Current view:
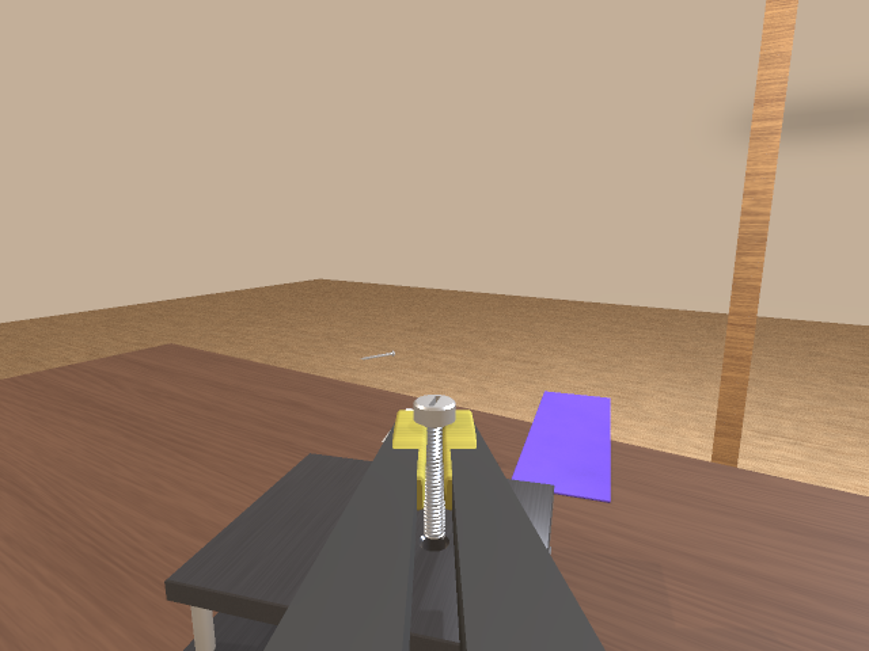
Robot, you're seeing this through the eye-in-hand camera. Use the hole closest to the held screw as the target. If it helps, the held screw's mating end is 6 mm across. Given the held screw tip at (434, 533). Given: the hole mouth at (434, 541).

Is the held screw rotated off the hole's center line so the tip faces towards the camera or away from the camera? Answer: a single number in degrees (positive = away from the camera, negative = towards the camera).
0
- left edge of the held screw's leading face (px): (423, 533)
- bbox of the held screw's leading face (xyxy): [424, 527, 444, 539]
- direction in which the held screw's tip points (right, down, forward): [0.00, 0.98, 0.21]
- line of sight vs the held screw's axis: 56°
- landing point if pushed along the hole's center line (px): (434, 540)
